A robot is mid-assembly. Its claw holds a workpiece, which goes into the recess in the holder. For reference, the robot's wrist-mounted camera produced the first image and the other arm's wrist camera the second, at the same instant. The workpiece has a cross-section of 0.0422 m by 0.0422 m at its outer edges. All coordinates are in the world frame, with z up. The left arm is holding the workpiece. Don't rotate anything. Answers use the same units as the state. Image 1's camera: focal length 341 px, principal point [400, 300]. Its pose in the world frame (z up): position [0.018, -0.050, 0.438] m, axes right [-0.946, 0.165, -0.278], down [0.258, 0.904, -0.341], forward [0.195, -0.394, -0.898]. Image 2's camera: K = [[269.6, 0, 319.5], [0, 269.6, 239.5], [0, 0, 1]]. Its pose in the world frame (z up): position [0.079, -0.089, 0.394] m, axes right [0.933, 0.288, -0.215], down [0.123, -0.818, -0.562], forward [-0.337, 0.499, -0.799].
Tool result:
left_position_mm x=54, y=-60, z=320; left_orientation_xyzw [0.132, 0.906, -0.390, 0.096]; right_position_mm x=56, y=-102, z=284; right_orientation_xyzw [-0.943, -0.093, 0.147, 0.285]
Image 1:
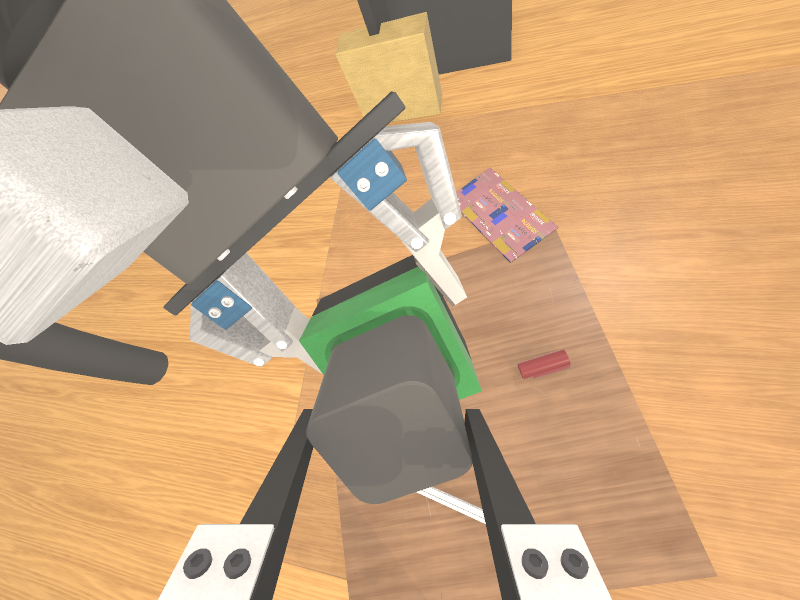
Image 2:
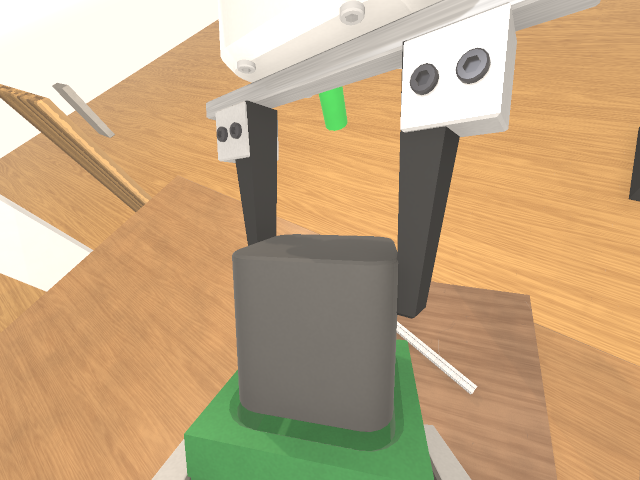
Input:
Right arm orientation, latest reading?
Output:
[-0.943, -0.093, 0.147, 0.285]

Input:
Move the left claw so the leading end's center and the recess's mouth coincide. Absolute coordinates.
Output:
x=54, y=-61, z=319
